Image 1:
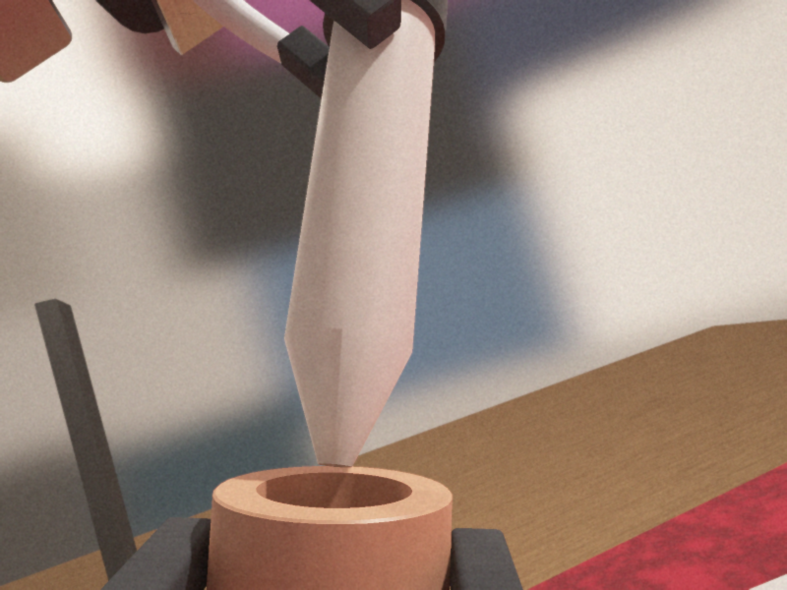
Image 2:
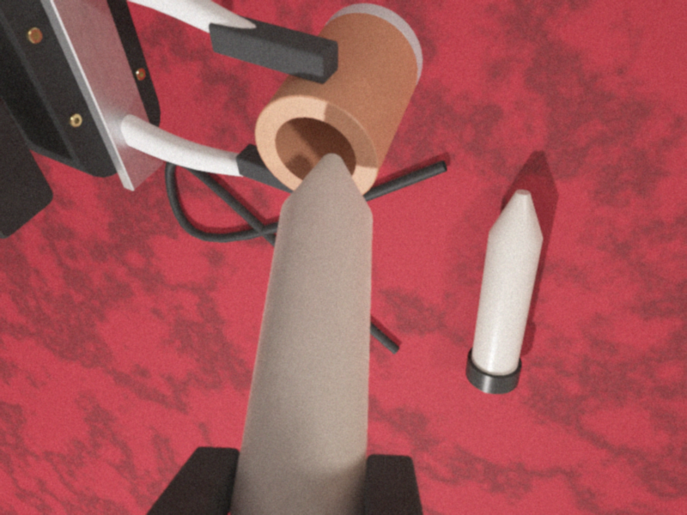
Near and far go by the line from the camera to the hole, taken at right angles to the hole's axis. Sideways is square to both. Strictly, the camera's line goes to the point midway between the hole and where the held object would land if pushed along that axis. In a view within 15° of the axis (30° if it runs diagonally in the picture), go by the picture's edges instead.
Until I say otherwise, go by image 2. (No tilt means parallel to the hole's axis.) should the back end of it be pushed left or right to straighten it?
left
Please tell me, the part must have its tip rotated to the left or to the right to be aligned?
To the right.
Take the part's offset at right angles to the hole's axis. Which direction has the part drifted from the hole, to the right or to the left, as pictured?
It has drifted to the right.
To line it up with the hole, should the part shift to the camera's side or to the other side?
the other side
